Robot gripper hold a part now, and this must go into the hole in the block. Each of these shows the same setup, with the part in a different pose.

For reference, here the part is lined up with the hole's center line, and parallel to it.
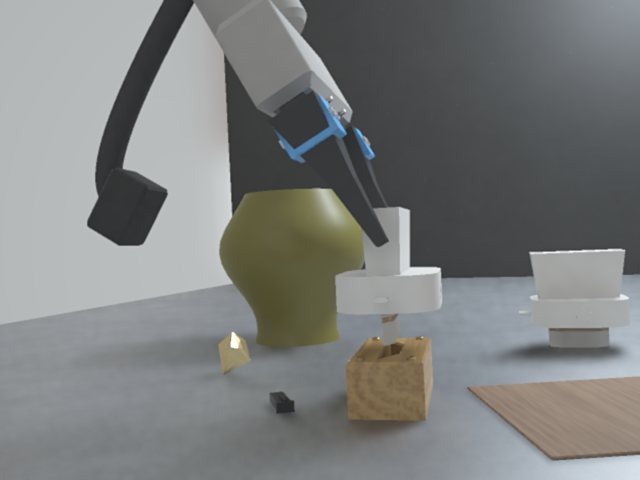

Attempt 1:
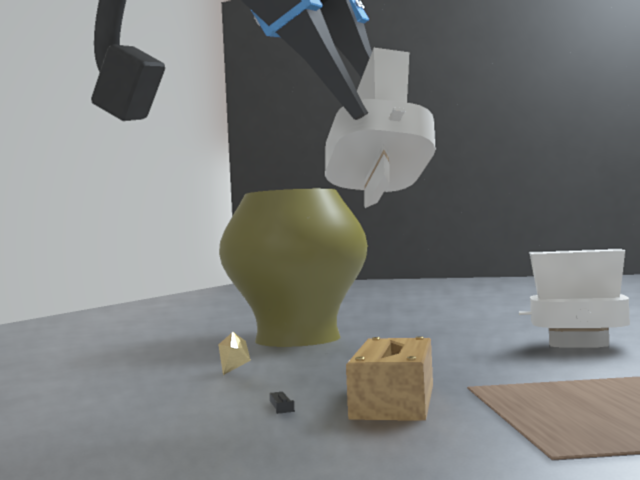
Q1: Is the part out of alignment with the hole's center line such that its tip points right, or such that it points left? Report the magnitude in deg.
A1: Left, 1°
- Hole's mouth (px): x=393, y=348
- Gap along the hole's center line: 75 mm

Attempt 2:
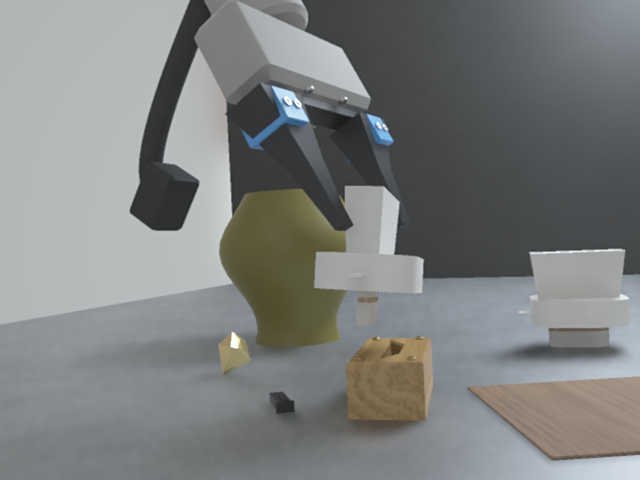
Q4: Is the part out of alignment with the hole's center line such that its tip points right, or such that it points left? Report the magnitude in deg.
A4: Left, 5°
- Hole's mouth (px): x=393, y=348
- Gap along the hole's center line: 13 mm

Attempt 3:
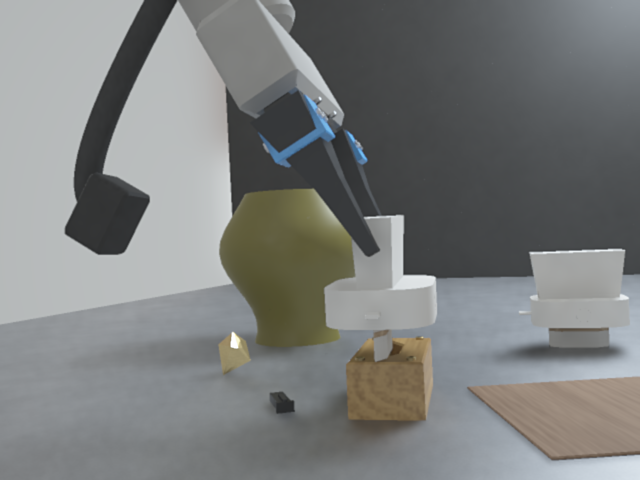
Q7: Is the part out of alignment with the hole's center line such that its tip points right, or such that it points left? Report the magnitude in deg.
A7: 0°
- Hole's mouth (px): x=393, y=348
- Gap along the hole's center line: 1 mm
